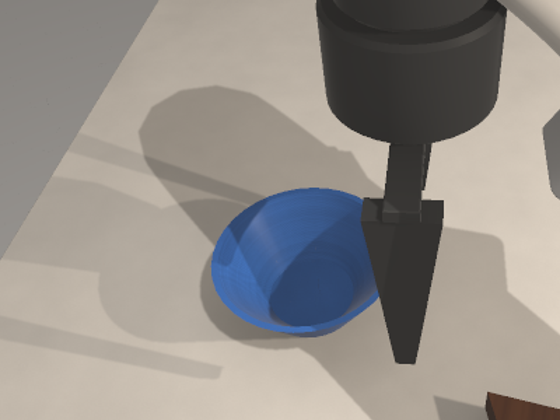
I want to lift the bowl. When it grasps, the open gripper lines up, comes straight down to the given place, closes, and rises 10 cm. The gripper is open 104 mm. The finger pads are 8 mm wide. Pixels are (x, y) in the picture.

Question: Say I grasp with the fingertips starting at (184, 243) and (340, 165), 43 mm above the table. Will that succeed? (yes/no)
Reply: no
